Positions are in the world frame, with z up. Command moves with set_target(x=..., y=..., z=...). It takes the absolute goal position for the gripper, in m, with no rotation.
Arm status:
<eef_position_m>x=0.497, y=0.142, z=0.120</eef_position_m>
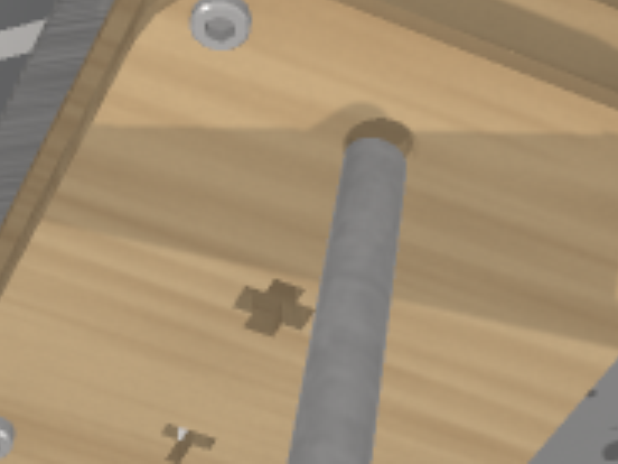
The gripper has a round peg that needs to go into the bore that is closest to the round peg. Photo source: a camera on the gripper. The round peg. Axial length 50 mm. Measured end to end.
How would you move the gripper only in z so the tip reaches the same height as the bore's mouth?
set_target(x=0.497, y=0.142, z=0.115)
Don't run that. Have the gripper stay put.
set_target(x=0.497, y=0.142, z=0.120)
